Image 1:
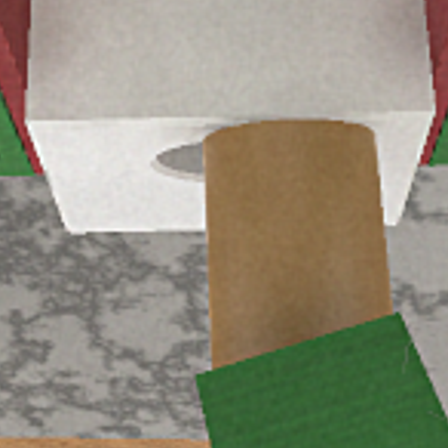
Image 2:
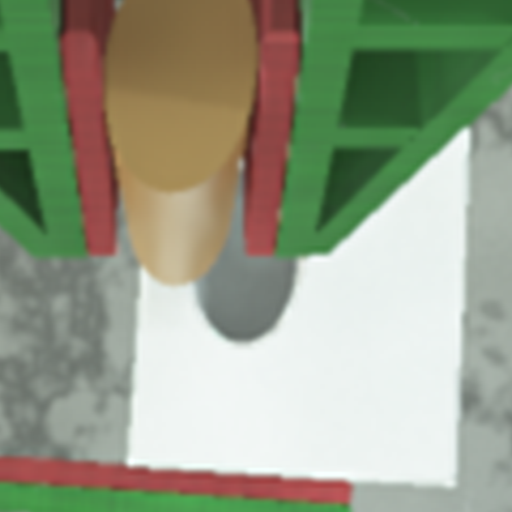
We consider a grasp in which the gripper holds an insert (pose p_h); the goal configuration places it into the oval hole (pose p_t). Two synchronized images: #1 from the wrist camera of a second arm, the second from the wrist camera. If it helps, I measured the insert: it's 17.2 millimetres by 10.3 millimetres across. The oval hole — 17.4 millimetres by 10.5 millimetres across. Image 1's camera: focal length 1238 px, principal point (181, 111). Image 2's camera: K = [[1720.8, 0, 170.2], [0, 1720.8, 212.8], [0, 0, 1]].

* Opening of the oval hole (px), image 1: (239, 162)
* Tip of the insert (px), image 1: (289, 139)
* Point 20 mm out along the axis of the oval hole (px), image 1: (245, 353)
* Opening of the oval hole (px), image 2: (245, 254)
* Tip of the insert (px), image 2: (181, 199)
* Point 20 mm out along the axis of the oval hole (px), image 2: (244, 225)
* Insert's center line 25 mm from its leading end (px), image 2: (180, 148)
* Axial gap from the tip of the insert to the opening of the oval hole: 0.4 mm
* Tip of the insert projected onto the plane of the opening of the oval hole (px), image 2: (181, 200)
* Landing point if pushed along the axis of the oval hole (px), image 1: (288, 135)
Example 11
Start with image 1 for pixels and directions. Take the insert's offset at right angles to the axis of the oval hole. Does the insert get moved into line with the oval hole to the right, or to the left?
left
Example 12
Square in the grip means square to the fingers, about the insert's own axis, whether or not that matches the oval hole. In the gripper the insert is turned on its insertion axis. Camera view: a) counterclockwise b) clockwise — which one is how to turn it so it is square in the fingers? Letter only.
a
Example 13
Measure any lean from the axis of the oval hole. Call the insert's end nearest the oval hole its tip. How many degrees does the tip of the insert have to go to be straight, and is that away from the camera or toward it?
2°, away from the camera
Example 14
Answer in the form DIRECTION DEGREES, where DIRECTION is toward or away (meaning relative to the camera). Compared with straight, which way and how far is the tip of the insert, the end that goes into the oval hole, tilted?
toward 2
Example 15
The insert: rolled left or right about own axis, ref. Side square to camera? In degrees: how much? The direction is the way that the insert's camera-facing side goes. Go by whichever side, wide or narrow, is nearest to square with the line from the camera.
Right, 6°
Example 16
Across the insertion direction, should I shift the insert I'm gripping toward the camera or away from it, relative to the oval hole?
I should shift it away from the camera.
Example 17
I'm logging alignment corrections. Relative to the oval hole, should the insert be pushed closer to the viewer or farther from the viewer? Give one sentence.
It should be pushed farther from the viewer.
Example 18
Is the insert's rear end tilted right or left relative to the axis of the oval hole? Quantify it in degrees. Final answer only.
Right, 1°
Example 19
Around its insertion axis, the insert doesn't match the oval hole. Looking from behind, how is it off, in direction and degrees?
Clockwise by 3°
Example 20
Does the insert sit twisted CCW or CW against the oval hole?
It sits twisted 3° CW.
